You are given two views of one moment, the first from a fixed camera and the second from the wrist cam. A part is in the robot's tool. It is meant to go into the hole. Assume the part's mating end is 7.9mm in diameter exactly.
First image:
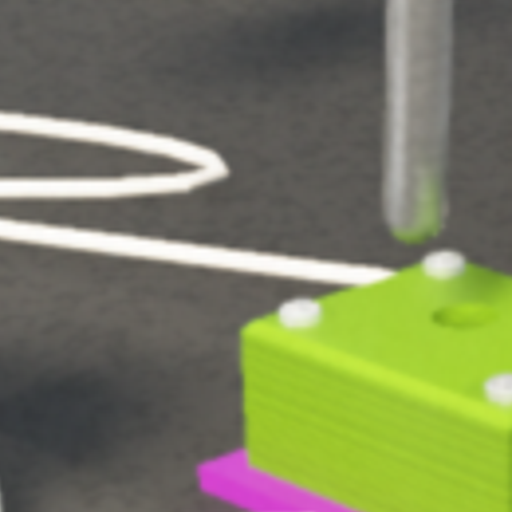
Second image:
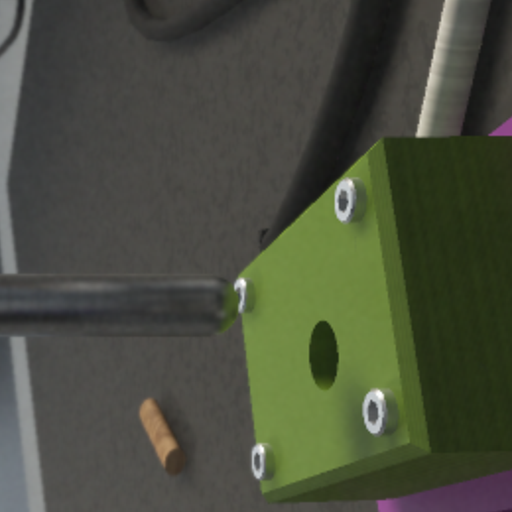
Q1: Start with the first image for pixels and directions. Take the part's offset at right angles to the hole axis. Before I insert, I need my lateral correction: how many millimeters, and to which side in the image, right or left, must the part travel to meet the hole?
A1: 6.3 mm, right
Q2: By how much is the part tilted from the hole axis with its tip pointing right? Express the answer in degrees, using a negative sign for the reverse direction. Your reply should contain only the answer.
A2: -2
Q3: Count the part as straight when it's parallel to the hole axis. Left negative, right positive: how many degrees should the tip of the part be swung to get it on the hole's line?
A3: 2°
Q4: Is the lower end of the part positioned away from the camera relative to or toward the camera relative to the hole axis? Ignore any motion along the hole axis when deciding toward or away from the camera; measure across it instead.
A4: Toward
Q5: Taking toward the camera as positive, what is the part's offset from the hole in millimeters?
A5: 2.2 mm
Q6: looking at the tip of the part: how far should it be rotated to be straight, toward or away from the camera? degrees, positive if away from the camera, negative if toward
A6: -7°
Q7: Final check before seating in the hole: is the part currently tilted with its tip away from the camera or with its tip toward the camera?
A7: It is tilted with its tip 7° away from the camera.
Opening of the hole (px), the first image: (465, 316)
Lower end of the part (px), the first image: (414, 238)
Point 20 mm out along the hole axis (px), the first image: (463, 163)
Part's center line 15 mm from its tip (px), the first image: (417, 126)
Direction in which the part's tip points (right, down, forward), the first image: [0.03, 0.80, 0.60]
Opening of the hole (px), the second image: (323, 355)
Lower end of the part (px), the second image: (238, 305)
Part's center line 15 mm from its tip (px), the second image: (117, 305)
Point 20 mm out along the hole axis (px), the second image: (167, 359)
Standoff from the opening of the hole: 11.2 mm
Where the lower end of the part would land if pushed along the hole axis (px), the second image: (325, 303)
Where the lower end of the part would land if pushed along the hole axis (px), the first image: (415, 323)
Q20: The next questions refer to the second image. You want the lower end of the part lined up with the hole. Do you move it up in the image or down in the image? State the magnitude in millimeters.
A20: 6.6 mm down
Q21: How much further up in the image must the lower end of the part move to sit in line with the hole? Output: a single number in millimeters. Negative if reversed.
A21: -6.6
